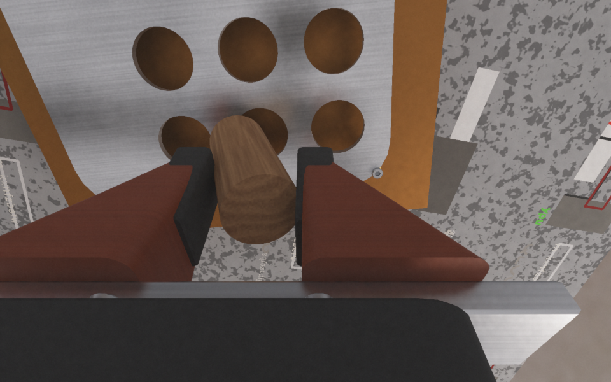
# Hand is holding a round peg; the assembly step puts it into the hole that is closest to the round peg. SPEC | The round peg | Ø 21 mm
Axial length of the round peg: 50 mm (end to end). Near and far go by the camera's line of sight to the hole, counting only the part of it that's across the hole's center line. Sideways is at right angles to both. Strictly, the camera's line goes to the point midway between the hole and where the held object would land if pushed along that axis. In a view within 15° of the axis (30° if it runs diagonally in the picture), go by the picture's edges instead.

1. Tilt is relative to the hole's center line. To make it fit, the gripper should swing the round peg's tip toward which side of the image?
Right

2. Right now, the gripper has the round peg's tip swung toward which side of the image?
Left

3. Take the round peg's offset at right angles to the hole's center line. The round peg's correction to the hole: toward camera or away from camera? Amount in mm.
Toward camera, 4 mm.

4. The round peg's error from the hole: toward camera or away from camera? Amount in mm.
Away from camera, 4 mm.
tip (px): (237, 142)
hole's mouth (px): (261, 134)
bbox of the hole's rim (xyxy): [234, 107, 288, 160]
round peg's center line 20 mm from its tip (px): (245, 163)
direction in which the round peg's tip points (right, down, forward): [-0.30, -0.48, 0.82]
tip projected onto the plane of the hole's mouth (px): (241, 135)
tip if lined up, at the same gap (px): (258, 141)
